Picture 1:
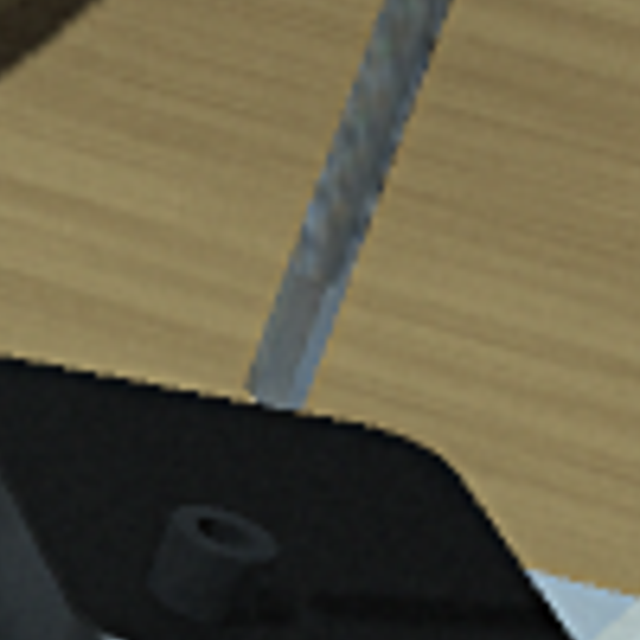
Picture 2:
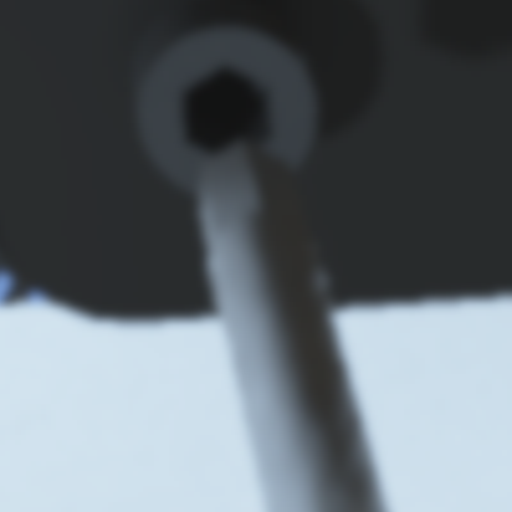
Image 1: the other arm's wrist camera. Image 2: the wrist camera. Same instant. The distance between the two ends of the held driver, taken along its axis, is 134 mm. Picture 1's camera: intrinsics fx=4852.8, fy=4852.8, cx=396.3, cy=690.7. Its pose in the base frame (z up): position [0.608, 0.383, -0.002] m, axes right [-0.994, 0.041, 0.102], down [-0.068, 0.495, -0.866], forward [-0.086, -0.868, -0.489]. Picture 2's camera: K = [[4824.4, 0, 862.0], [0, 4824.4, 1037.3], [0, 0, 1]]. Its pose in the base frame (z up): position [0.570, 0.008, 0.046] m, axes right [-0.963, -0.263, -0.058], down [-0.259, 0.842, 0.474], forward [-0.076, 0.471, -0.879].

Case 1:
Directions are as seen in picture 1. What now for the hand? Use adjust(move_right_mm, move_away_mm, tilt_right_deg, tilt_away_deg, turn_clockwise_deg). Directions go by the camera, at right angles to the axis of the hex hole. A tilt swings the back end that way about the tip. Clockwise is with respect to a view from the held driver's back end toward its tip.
adjust(0.1, 0.0, 0, 0, 0)
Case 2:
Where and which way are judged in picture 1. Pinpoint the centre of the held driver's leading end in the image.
(272, 400)
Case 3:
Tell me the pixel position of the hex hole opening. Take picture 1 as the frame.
(224, 532)
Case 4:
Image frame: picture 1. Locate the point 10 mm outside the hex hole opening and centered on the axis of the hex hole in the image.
(270, 407)
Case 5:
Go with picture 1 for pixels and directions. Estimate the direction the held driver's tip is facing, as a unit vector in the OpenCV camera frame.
[-0.33, 0.86, 0.40]
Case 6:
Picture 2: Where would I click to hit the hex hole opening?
(227, 114)
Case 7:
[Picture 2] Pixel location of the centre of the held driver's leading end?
(245, 187)
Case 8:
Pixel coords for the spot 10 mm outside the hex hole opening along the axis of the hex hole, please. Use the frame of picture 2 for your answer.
(245, 184)
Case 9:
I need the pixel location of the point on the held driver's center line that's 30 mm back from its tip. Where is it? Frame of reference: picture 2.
(308, 438)
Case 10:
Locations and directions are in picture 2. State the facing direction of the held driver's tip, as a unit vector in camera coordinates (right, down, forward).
[-0.19, -0.46, 0.87]
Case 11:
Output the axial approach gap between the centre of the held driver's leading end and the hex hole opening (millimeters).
10.5 mm
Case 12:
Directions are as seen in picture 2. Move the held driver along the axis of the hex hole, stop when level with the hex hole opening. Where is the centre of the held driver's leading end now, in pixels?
(226, 113)
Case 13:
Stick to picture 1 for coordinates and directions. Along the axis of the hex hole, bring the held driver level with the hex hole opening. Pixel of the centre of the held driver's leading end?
(223, 532)
